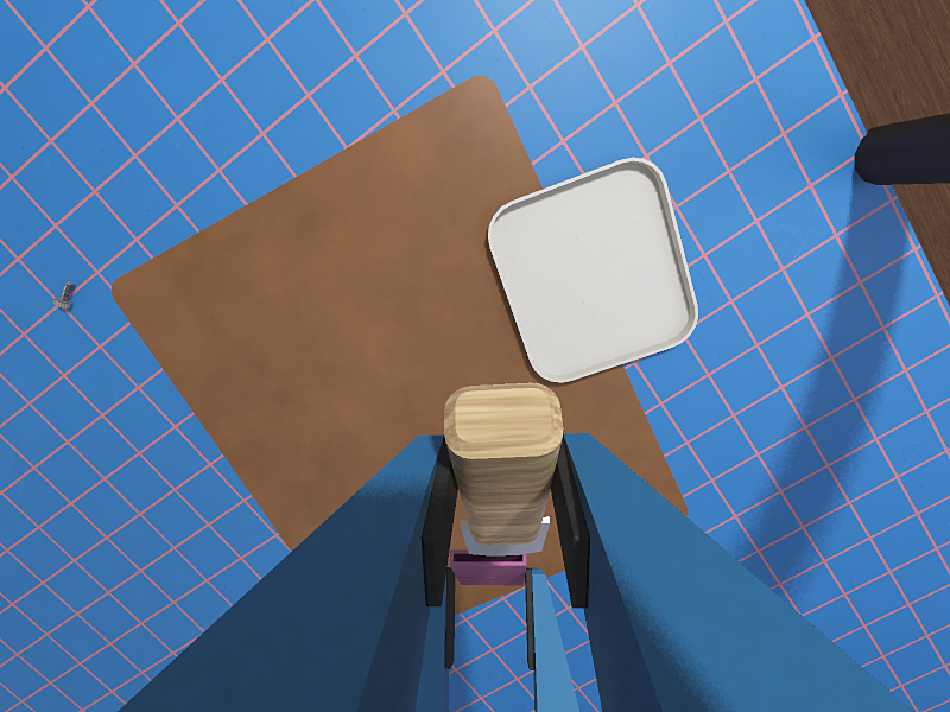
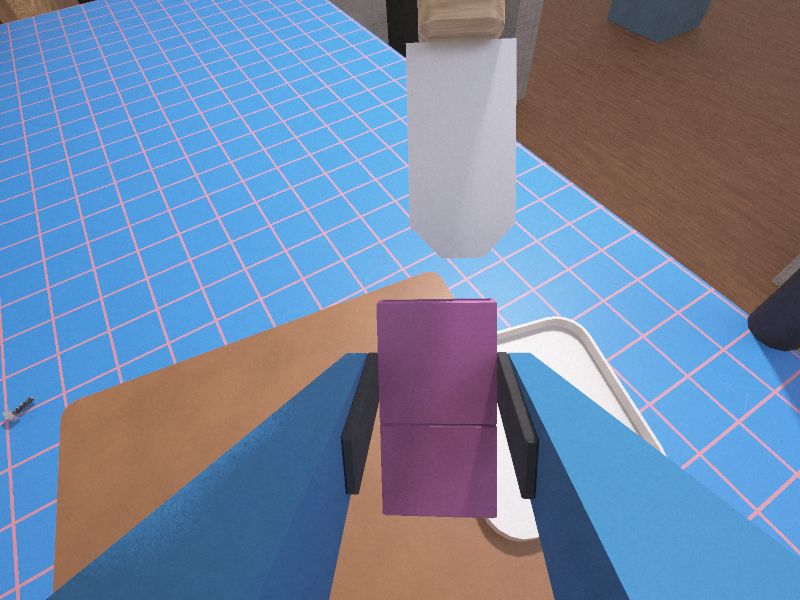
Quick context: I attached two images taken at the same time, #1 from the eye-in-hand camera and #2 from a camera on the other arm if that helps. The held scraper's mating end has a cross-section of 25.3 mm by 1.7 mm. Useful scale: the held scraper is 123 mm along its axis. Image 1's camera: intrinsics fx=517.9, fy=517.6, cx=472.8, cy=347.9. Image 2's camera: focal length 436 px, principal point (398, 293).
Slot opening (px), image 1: (488, 557)
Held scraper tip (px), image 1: (505, 554)
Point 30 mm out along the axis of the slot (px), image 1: (485, 541)
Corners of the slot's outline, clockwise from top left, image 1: (453, 553), (523, 553), (523, 562), (453, 561)
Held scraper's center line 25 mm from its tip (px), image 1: (505, 540)
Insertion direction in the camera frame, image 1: [0.06, 0.52, 0.85]
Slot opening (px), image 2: (435, 300)
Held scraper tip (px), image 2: (462, 258)
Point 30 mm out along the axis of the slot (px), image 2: (434, 177)
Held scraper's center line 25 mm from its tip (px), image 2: (461, 152)
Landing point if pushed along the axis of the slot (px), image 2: (462, 300)
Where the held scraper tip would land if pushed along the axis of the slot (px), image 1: (505, 559)
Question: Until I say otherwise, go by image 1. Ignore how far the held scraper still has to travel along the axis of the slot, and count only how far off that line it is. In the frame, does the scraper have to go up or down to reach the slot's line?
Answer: It has to go up in the frame.
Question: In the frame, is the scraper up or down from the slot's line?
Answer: It's down from the line in the frame.
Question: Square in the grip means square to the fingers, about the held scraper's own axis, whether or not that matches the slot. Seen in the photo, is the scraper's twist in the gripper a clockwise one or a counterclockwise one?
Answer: It's a counterclockwise twist.
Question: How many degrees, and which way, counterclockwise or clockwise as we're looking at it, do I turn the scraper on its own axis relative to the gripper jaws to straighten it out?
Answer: 2 degrees clockwise
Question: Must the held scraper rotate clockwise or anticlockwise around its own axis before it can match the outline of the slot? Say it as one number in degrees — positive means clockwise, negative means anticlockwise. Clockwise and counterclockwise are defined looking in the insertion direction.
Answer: 2
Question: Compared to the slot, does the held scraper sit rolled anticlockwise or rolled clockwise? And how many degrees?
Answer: 2 deg anticlockwise
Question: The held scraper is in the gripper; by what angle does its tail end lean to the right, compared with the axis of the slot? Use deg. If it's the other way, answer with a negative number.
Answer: 0
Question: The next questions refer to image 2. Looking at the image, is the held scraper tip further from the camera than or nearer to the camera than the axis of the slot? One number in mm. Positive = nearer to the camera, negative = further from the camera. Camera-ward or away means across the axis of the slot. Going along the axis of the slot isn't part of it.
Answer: 0.4
